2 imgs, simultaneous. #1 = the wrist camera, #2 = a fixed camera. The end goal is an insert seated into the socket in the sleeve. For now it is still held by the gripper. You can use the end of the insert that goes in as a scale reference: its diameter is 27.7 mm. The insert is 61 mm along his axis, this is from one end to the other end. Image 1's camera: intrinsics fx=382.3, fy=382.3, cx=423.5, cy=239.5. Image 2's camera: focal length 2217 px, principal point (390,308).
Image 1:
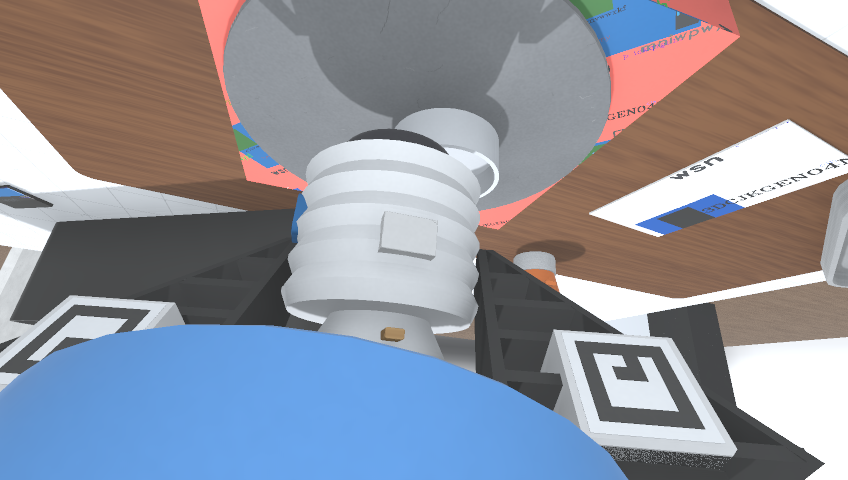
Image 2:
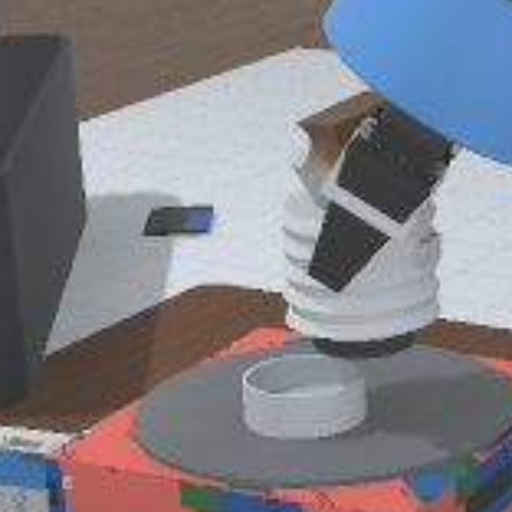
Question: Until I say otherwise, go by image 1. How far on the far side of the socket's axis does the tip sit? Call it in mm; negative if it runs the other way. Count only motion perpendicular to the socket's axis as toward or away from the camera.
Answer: -13.4
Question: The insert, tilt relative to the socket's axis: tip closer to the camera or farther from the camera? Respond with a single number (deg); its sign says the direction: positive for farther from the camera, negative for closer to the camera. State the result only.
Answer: -1
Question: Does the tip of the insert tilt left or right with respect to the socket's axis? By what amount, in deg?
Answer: 0°
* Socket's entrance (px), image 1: (442,178)
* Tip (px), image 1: (397,163)
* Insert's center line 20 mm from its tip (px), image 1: (388,241)
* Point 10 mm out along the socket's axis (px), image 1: (440,210)
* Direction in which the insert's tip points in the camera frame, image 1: [0.07, -0.93, 0.37]
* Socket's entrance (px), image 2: (302,375)
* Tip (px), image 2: (365,341)
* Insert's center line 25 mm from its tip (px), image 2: (359,248)
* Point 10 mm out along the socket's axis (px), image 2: (300,338)
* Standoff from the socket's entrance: 5.4 mm
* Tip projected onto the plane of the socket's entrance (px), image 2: (366,361)
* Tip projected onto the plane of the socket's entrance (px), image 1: (399,145)
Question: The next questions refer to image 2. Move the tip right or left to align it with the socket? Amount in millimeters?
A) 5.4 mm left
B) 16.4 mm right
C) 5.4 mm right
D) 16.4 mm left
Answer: D
